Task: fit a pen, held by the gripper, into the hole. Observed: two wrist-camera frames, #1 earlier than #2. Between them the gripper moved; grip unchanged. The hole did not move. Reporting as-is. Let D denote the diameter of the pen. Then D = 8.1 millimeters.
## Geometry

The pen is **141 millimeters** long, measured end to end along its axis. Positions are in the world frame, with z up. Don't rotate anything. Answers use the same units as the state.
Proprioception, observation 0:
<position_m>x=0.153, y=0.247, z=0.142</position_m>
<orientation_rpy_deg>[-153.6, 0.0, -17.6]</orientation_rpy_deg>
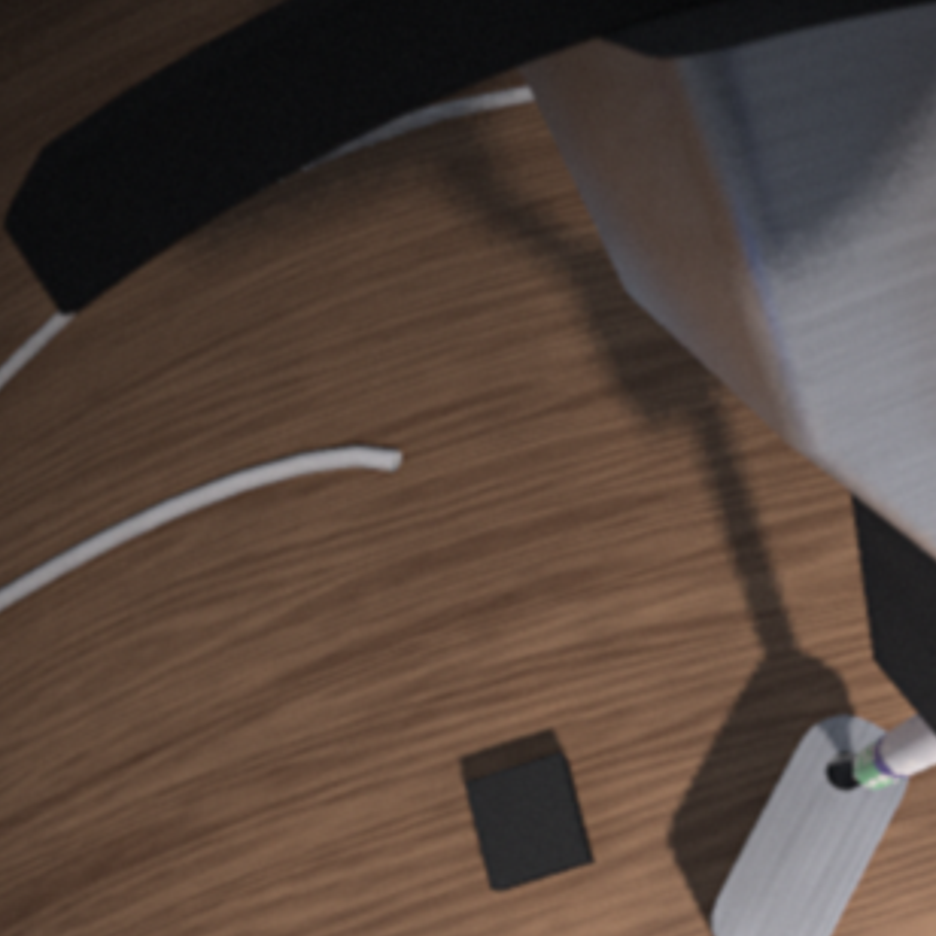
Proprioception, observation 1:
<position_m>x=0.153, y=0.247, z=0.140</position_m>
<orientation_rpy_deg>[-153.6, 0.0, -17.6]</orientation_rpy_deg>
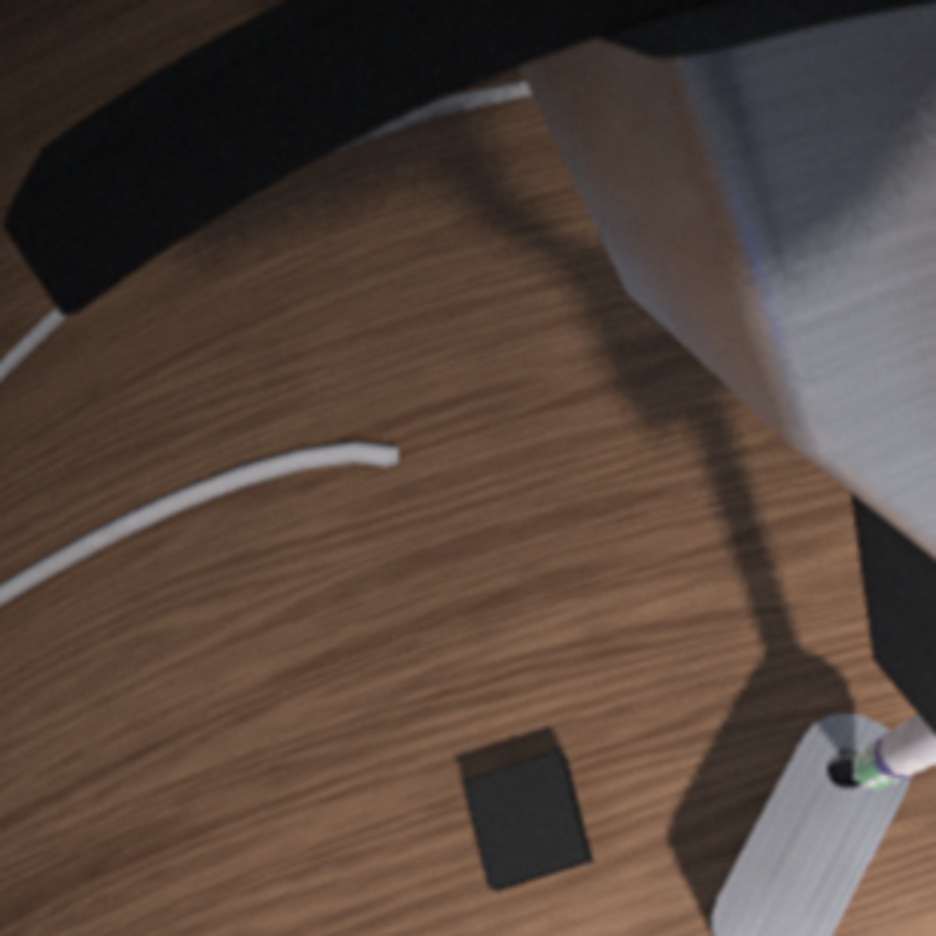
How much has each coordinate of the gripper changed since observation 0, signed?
x=0.000, y=0.000, z=-0.002
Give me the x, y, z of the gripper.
x=0.153, y=0.247, z=0.140
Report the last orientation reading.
[-153.6, 0.0, -17.6]
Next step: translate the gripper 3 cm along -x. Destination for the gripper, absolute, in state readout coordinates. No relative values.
x=0.123, y=0.247, z=0.140
